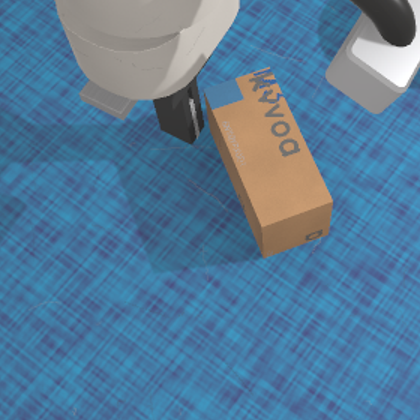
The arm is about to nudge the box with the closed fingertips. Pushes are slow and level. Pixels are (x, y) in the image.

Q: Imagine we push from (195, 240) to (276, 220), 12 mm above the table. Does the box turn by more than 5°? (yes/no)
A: yes
